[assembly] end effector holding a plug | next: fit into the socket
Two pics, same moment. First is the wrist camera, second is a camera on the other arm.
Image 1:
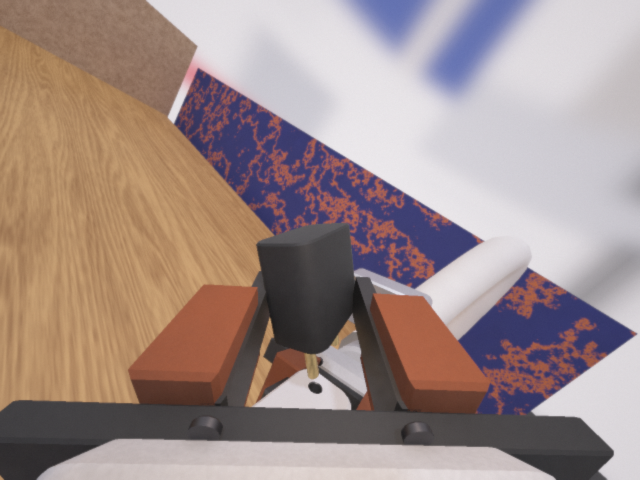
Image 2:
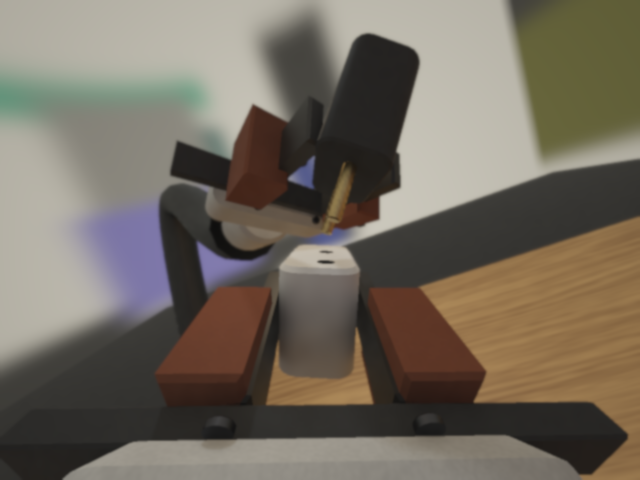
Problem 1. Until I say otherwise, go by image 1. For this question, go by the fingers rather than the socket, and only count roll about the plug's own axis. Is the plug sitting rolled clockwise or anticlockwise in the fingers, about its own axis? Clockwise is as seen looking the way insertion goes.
Clockwise
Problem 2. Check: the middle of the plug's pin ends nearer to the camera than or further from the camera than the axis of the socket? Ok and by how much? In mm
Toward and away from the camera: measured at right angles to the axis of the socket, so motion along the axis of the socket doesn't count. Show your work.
Image 1: tip at (325, 358), socket at (301, 400)
Image 2: tip at (328, 228), socket at (326, 256)
Let g be the gap along the axis, d the offset away from image 1's camera, and s the offset to the right in image 1
s ≈ 4.1 mm
In image 1 it looks 16.4 mm out along the axis: 0.75 g + 0.66 d - 0.02 s = 16.4
In image 2 it looks 9.2 mm out along the axis: 0.98 g - 0.19 d - 0.08 s = 9.2
Solving: g = 11.9 mm, d = 11.4 mm
Answer: Further, 11.4 mm
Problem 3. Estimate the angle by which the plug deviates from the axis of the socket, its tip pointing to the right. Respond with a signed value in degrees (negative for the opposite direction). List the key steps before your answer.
Tip at (325, 358)
50 mm back along its center line: (308, 243)
If it were straight, that would be at (358, 244)
The difference has a component of 45.8 px to the left
At about 2.56 px/mm, that's 45.8 / 2.56 = 17.9 mm
Its back end leans asin(17.9 / 50) = 21° that way, so its tip points to the right
Answer: 21
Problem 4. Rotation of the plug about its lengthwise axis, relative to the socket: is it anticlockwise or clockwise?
Anticlockwise
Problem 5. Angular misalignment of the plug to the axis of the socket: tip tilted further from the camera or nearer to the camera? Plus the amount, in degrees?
Further, 12°
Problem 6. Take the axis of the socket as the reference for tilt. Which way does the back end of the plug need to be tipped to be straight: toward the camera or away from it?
The back end needs to be tipped away from the camera.
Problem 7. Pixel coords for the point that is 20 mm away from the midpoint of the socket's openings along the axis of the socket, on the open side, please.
(315, 352)
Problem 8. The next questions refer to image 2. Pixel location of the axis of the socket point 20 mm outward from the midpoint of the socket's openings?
(328, 204)
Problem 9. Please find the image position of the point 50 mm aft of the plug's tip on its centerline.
(368, 103)
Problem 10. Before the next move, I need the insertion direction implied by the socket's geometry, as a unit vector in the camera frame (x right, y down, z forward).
[-0.03, 0.99, 0.13]
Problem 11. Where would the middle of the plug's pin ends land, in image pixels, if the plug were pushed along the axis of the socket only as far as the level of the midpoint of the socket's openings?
(327, 263)
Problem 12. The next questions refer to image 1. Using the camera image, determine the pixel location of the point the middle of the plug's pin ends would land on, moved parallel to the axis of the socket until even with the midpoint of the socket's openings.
(317, 383)
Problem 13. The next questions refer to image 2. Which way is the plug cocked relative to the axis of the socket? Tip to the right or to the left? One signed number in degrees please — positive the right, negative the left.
-15
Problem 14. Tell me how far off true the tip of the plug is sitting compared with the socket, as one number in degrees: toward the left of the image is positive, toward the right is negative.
15°
